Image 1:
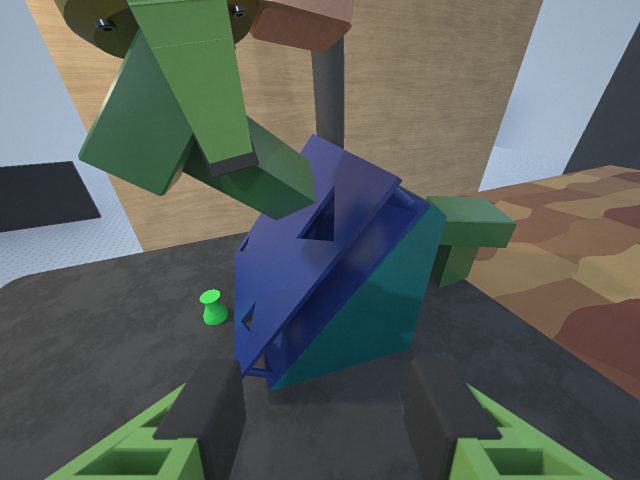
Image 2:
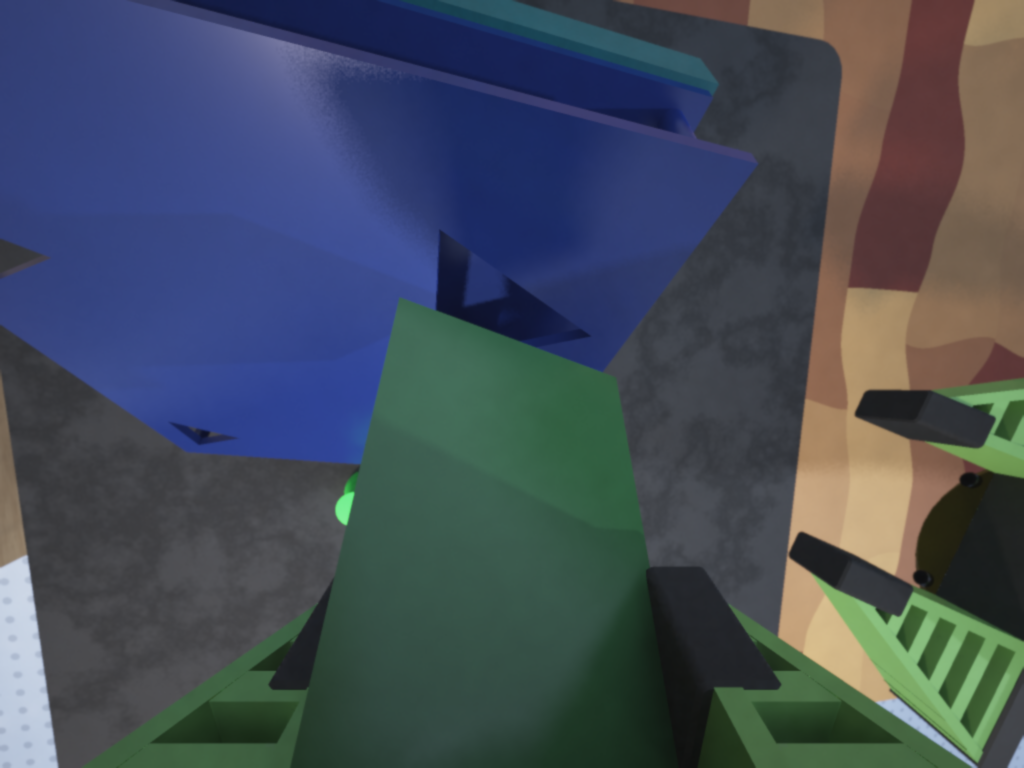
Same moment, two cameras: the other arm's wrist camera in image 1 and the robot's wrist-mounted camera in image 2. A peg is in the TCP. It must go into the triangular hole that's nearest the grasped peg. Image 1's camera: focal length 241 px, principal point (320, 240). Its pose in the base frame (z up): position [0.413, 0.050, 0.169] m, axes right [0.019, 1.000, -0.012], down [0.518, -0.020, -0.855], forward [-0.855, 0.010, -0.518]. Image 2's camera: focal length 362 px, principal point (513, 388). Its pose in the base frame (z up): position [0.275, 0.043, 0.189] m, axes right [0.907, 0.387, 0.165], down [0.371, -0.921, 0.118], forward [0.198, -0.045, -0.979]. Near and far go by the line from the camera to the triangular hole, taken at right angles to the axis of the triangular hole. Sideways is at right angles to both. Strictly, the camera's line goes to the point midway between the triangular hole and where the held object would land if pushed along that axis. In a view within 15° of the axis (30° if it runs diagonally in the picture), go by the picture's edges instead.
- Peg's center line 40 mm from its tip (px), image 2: (480, 630)
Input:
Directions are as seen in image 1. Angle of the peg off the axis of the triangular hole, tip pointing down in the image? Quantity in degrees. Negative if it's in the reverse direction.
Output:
0
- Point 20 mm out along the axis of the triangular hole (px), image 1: (293, 205)
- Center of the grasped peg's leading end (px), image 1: (299, 194)
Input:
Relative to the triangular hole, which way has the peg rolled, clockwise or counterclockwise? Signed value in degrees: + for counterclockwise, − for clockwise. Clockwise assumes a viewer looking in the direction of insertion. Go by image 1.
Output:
+12
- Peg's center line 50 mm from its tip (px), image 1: (212, 140)
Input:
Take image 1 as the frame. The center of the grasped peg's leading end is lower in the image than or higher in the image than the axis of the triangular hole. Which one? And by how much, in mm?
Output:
Higher, 6.9 mm
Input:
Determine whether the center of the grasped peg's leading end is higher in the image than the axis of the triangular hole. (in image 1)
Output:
Yes
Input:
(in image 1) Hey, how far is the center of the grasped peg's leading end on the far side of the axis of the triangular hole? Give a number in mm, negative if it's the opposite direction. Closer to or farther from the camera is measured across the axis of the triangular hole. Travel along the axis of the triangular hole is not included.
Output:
-1.2
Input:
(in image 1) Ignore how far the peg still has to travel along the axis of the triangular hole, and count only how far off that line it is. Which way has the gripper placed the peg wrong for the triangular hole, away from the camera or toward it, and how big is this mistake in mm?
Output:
Toward the camera, 1.2 mm.
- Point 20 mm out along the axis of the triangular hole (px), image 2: (486, 394)
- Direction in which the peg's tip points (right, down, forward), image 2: [0.00, -0.85, 0.53]
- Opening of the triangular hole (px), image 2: (490, 321)
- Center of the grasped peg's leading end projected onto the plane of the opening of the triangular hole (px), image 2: (494, 300)
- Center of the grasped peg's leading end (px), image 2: (491, 377)
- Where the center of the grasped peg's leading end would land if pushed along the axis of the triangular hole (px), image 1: (326, 211)
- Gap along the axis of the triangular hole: 20.4 mm
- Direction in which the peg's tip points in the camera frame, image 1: [0.76, 0.40, 0.51]
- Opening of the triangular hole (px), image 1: (320, 220)
